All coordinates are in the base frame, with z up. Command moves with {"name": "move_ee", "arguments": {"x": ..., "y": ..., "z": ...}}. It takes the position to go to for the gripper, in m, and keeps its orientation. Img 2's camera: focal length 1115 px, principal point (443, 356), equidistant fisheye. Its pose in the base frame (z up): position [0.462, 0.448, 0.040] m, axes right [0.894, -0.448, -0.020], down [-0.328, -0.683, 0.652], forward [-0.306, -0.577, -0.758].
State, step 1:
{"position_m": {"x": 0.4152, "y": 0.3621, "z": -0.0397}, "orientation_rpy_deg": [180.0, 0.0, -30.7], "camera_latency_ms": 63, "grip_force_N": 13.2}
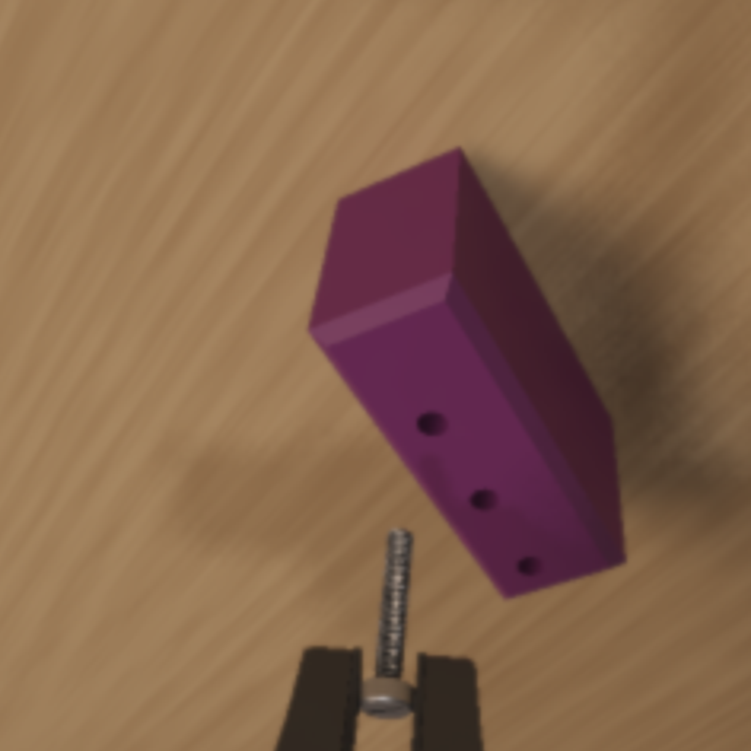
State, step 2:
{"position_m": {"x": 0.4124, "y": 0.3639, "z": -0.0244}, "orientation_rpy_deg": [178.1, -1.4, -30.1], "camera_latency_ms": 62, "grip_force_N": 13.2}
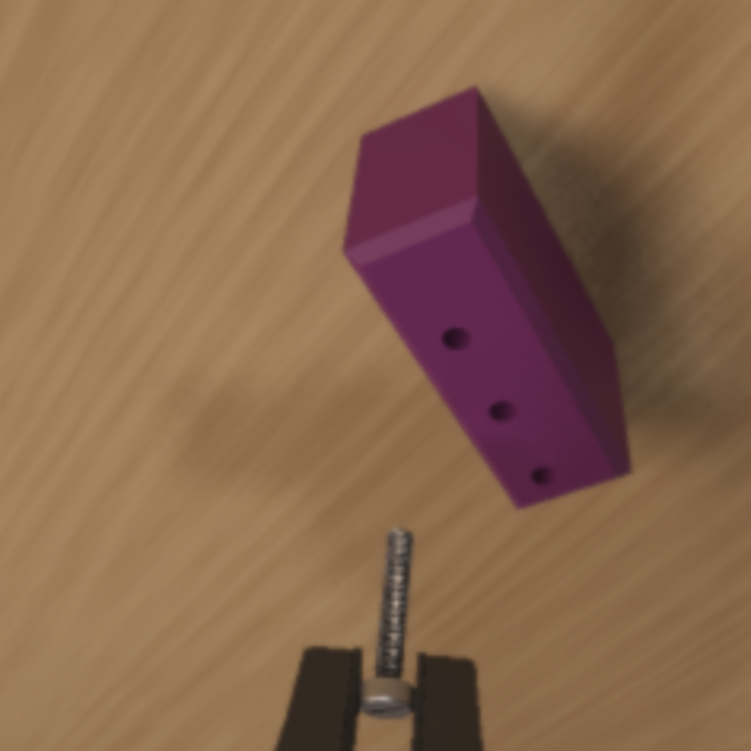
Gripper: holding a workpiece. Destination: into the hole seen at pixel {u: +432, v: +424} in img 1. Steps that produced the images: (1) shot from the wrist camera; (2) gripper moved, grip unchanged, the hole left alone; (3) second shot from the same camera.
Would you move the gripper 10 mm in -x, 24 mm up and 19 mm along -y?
{"name": "move_ee", "arguments": {"x": 0.4024, "y": 0.3449, "z": -0.0004}}

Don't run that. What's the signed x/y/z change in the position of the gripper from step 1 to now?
{"x": -0.0028, "y": 0.0018, "z": 0.0153}

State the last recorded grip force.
13.2 N
